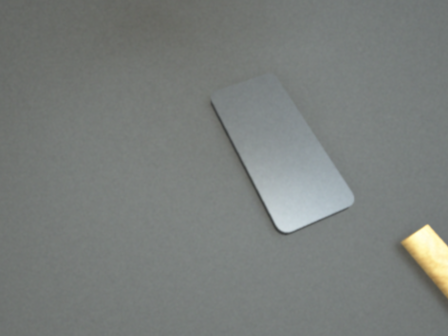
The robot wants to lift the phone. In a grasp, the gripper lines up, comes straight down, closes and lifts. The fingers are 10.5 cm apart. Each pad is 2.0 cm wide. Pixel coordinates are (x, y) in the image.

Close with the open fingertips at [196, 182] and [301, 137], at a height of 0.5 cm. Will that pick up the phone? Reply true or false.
false
